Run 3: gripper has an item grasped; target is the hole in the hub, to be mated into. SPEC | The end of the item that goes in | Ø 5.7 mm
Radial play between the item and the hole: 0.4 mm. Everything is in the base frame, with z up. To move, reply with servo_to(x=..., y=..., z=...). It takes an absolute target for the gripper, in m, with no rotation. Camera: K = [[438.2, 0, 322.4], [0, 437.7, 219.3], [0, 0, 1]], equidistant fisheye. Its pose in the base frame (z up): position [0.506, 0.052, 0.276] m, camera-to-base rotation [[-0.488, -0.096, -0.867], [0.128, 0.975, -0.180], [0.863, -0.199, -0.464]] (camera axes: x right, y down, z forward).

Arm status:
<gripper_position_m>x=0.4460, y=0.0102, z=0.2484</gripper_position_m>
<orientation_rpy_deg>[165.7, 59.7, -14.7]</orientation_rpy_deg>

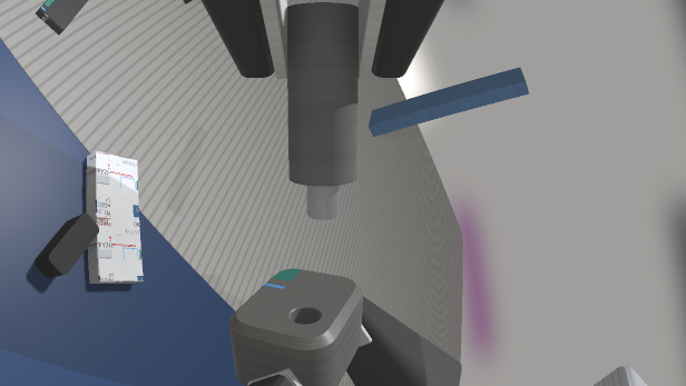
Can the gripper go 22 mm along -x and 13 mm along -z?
servo_to(x=0.4240, y=0.0102, z=0.2354)
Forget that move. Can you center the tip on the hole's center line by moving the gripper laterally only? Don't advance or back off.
servo_to(x=0.4455, y=0.0082, z=0.2441)
